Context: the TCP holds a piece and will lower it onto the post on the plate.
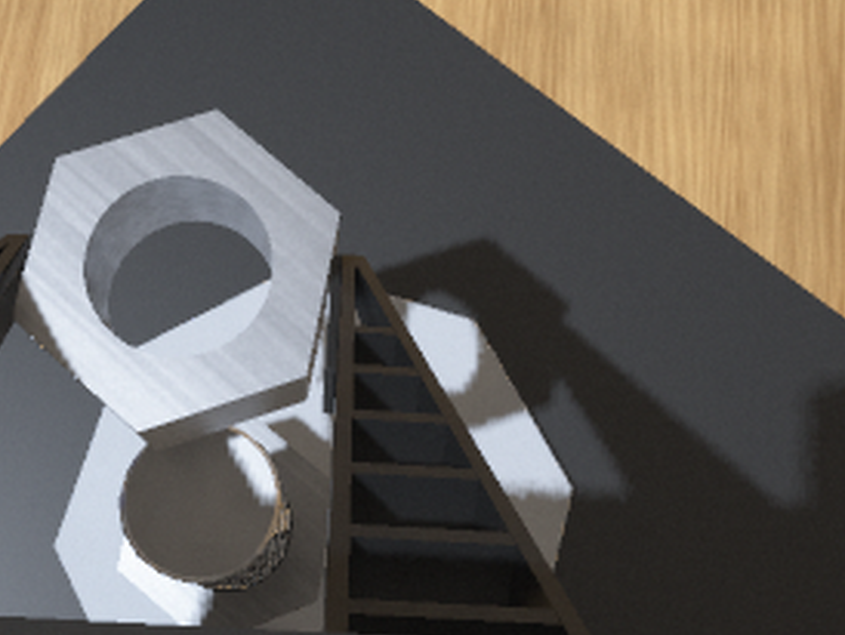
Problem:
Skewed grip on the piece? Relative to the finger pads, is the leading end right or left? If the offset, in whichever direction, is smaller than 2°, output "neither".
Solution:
neither
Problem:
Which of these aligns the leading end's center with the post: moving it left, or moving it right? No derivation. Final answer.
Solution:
Right
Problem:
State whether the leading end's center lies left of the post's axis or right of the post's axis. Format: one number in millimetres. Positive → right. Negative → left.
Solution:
-1.6
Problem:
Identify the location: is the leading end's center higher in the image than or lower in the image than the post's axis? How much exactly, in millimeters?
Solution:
27.8 mm higher
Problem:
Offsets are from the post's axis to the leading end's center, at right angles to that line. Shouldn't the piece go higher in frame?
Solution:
No
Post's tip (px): [200, 499]
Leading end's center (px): [193, 301]
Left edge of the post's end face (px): [124, 499]
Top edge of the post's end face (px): [203, 424]
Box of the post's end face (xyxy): [124, 424, 275, 577]
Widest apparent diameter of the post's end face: 155 px
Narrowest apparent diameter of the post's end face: 148 px
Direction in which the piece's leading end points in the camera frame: [-0.05, 0.29, 0.96]
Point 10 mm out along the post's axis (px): [194, 493]
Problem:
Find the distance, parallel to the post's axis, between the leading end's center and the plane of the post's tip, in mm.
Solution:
Unclear when looking along the axis: probably 0 to 15 mm. A look from the side would help.
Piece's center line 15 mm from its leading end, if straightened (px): [182, 275]
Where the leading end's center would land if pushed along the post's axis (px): [197, 311]
